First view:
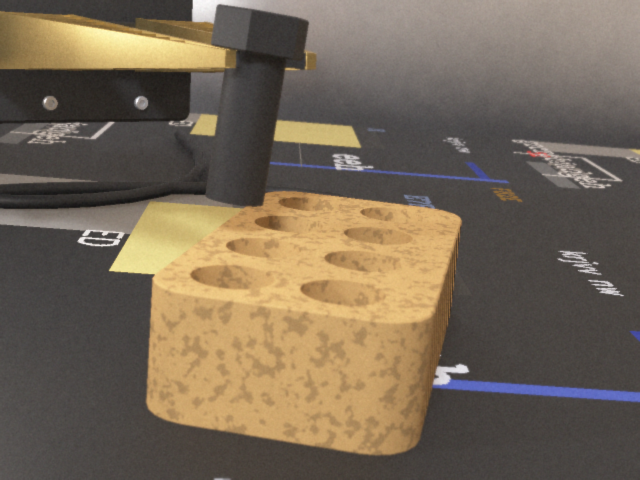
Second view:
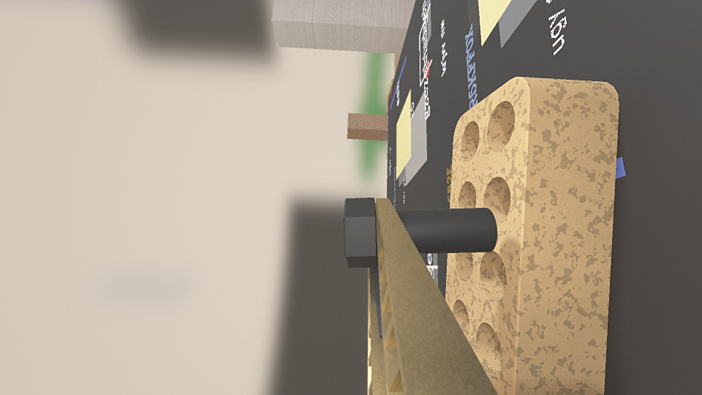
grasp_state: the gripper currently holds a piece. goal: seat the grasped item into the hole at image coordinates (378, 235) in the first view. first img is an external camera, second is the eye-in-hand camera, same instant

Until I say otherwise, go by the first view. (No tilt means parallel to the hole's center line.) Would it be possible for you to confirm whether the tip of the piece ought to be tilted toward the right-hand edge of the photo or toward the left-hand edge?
It ought to be tilted toward the right-hand edge.
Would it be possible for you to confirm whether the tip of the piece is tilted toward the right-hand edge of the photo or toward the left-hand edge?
It is tilted toward the left-hand edge.
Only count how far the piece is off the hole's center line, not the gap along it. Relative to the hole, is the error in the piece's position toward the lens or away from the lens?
Toward the lens
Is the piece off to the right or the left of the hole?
It's off to the left.
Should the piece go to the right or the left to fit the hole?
It should go to the right.
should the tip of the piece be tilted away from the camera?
yes
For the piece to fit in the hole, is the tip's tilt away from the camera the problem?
No
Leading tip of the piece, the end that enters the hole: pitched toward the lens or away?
Toward the lens
